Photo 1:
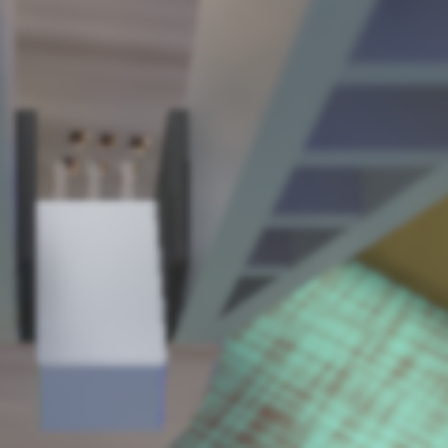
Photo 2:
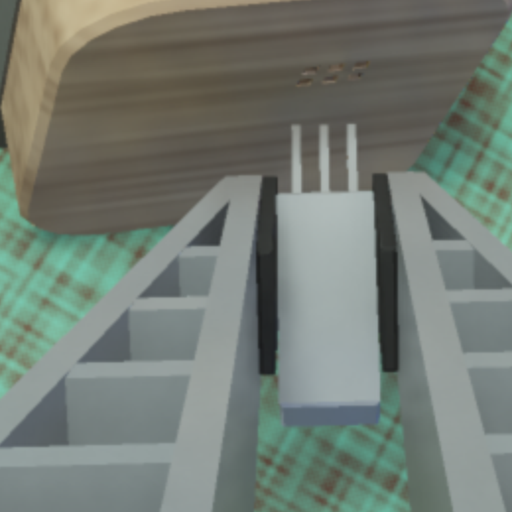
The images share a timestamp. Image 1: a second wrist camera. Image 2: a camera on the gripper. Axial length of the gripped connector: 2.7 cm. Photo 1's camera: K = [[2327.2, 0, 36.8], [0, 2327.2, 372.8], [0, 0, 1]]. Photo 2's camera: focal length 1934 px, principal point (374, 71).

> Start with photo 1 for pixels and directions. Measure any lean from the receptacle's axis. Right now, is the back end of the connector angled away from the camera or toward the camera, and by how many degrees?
Toward the camera, 7 degrees

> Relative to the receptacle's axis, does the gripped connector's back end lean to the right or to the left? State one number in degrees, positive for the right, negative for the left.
-10

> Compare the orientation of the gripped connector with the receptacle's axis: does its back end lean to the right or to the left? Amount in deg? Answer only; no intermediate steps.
left, 10°

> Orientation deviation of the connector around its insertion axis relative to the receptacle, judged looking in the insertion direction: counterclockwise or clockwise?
counterclockwise

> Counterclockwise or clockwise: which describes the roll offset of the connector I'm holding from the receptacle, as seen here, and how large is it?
Counterclockwise, 13°.

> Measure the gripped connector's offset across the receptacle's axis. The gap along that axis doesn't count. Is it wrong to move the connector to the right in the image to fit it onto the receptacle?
No

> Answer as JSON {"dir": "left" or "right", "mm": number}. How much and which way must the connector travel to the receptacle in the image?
{"dir": "right", "mm": 1.5}

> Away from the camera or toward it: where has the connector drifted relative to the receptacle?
Toward it
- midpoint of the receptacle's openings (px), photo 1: (103, 154)
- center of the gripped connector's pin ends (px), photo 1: (92, 181)
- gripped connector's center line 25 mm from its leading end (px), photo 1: (99, 379)
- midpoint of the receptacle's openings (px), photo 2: (333, 73)
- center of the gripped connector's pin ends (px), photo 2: (323, 132)
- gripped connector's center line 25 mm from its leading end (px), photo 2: (329, 392)
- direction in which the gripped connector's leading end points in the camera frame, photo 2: [-0.03, -0.89, 0.46]
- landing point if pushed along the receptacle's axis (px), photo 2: (308, 68)
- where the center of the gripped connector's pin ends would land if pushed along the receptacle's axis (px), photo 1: (74, 132)
